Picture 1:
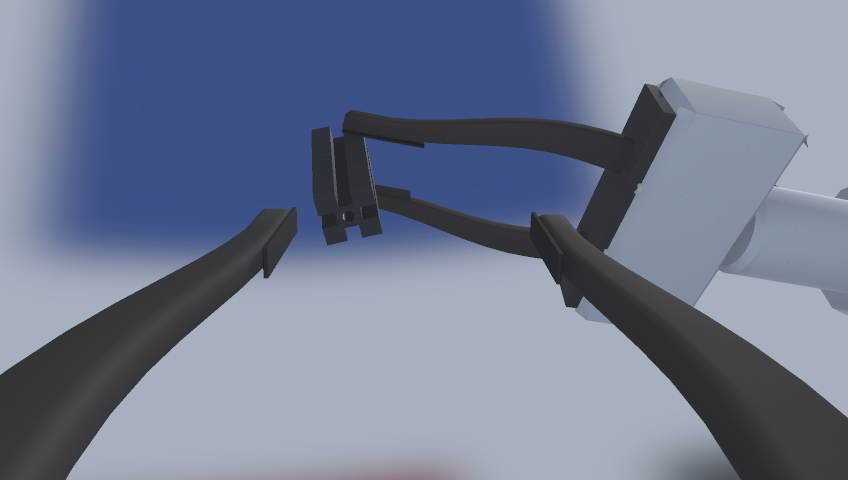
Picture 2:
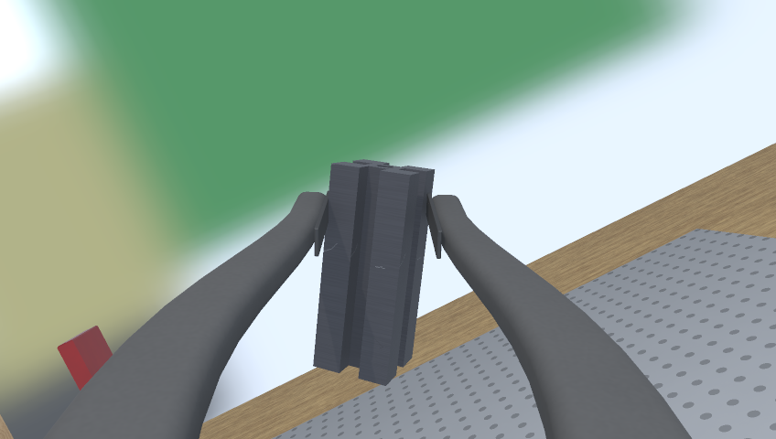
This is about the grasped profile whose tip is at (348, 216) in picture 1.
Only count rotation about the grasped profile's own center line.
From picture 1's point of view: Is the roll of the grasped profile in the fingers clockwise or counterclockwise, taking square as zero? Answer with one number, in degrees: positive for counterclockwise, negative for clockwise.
21.6
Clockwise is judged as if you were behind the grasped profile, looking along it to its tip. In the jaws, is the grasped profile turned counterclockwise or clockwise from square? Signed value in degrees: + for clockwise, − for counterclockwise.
21.6
